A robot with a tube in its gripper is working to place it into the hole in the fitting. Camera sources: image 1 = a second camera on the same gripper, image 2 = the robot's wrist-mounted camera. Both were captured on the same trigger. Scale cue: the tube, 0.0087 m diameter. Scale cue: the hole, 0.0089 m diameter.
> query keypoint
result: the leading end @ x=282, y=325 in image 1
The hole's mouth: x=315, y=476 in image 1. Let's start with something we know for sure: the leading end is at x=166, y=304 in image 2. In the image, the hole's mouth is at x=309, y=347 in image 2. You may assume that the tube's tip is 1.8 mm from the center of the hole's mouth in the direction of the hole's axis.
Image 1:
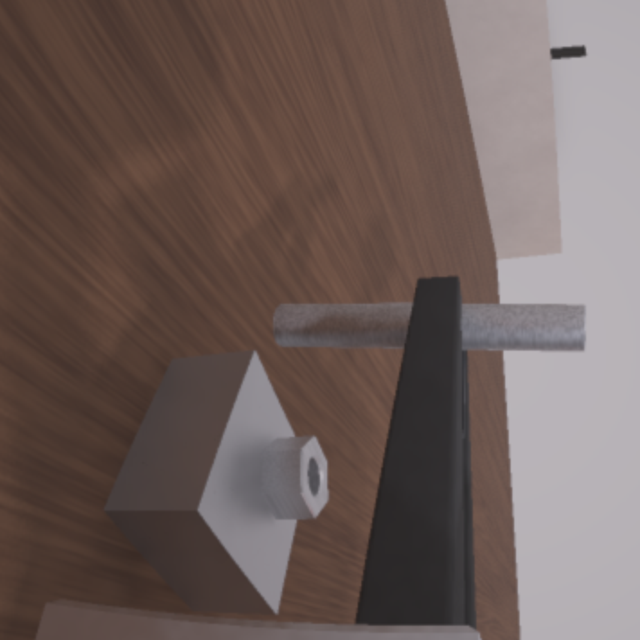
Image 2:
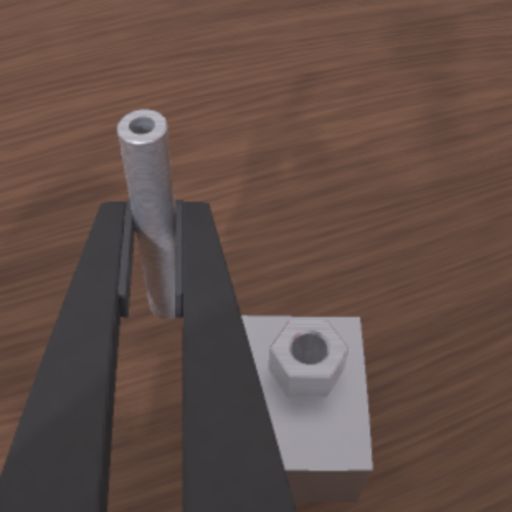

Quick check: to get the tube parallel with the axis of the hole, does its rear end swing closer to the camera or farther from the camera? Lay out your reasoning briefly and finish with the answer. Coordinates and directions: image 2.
Leading end at x=166, y=304
50 mm back along its center line: x=147, y=166
If it were straight, that would be at x=142, y=144
The difference has a component of 21.3 px closer to the camera
At about 3.28 px/mm, that's 21.3 / 3.28 = 6.5 mm
Its rear end leans asin(6.5 / 50) = 7° that way, so its leading end points farther from the camera
Answer: Farther

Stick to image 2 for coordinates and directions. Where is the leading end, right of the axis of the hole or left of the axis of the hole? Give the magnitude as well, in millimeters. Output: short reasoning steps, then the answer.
Leading end at x=166, y=304, hole at x=309, y=347
Gap along the axis ≈ 1.8 mm
Pushed straight in, it lands at x=167, y=308
Its miss has a component of 142.2 px left
Scale that way ≈ 4.07 px/mm
Offset = 142.2 / 4.07 = 34.9 mm
Answer: Left, 34.9 mm

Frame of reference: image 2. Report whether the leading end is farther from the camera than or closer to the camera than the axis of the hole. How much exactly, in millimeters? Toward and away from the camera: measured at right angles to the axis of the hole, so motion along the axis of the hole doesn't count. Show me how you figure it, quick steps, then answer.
Image 2: leading end at x=166, y=304, hole at x=309, y=347
Image 1: leading end at x=282, y=325, hole at x=315, y=476
Let g be the gap along the axis, d the offset away from image 2's camera, and s the offset to the right in image 2
s ≈ -34.9 mm
In image 2 it looks 5.3 mm out along the axis: 0.56 g + 0.81 d + 0.17 s = 5.3
In image 1 it looks -5.4 mm out along the axis: 0.94 g + 0.21 d + 0.28 s = -5.4
Solving: g = 1.8 mm, d = 12.6 mm
Answer: Farther, 12.6 mm

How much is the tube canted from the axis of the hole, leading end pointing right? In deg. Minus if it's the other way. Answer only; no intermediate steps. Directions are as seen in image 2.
-2

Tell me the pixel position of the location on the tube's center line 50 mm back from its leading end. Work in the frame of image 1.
x=528, y=327

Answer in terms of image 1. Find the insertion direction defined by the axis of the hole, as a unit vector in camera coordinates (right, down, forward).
[-0.99, 0.10, 0.10]

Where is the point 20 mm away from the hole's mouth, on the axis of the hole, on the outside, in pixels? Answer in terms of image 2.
x=317, y=295

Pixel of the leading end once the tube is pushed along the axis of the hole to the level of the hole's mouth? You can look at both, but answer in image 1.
x=274, y=326

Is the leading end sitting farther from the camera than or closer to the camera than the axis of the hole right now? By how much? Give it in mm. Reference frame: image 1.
Closer, 16.9 mm

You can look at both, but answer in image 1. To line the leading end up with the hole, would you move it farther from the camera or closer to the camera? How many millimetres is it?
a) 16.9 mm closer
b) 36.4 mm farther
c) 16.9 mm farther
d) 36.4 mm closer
c

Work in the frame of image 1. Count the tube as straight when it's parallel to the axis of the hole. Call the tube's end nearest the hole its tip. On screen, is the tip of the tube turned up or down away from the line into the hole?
up

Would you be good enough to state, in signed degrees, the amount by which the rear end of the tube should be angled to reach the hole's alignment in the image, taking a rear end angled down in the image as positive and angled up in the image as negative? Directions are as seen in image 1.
-7°

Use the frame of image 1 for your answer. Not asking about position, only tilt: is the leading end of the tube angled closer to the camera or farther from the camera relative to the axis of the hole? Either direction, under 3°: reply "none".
Farther
